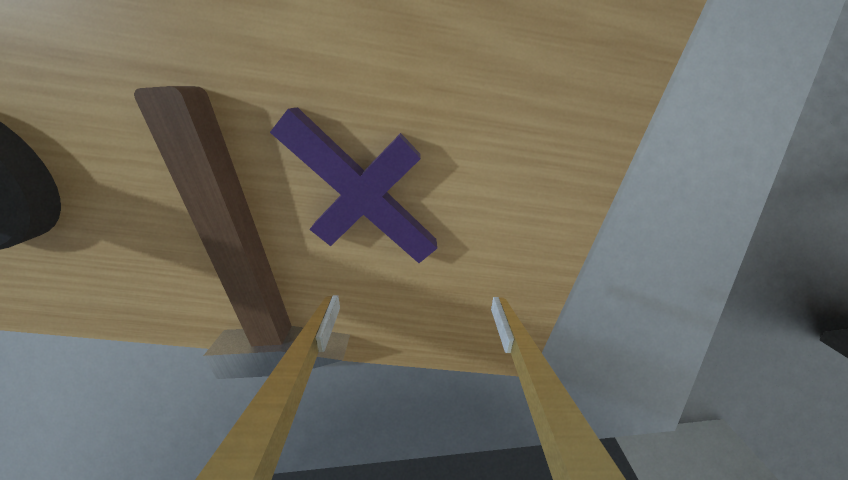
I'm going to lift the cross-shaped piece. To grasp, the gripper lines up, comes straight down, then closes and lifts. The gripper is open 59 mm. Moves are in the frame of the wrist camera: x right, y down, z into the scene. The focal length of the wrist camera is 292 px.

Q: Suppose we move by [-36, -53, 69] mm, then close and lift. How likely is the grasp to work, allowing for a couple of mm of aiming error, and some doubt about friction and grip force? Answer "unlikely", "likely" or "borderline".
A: likely
